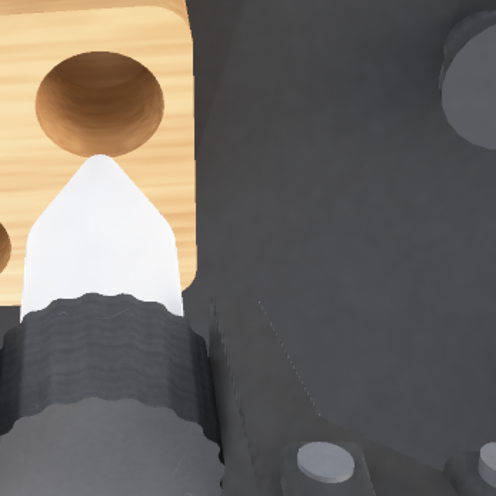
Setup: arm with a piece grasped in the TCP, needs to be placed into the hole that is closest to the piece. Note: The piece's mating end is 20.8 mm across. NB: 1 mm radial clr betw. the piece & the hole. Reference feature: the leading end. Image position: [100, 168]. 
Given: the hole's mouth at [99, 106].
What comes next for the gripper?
Move the piece 2.0 mm away from the camera. Then slide it straight in.

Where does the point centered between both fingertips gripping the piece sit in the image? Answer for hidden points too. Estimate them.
[102, 375]

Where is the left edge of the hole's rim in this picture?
[35, 107]

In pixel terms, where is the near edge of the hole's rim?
[98, 51]

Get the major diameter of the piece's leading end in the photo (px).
33 px

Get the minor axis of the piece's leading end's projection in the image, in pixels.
26 px

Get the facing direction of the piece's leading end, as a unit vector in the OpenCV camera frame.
[0.00, -0.52, 0.85]

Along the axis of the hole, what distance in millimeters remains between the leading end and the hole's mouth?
20.0 mm

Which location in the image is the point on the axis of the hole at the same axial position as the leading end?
[100, 178]

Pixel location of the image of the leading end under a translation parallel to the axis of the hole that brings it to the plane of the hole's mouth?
[99, 97]
